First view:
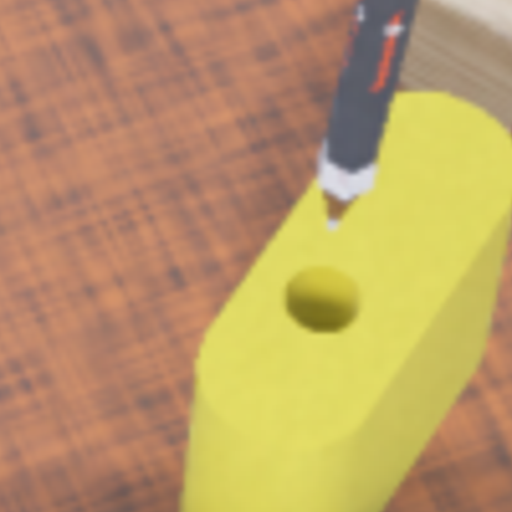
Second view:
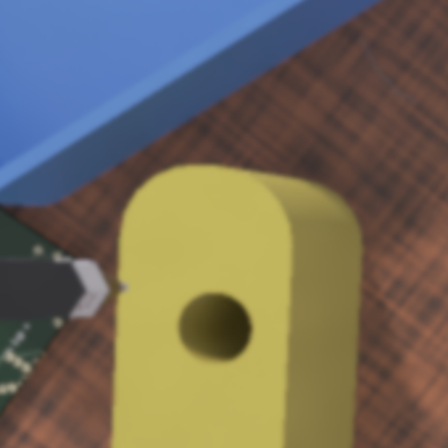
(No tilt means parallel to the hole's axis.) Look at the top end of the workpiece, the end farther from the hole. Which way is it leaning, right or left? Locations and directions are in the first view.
Right

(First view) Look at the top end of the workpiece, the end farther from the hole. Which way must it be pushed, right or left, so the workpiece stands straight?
Left

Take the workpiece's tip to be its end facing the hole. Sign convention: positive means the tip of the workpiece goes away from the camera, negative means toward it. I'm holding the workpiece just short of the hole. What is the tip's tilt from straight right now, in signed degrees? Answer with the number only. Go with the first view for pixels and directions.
2

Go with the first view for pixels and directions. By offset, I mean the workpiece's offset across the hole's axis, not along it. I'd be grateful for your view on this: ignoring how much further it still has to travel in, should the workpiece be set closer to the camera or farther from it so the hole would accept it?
farther

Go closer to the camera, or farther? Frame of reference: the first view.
Farther.

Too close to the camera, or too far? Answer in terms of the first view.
Too close.
